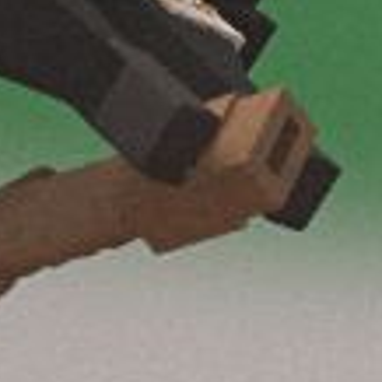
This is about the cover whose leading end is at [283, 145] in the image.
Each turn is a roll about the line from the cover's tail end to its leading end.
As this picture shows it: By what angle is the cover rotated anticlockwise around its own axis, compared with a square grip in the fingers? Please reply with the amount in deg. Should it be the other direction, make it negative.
-30
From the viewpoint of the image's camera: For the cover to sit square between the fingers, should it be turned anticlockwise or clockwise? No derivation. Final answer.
Anticlockwise
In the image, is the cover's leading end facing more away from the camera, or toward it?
Toward
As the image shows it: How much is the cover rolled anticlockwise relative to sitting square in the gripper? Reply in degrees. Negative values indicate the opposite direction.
-30
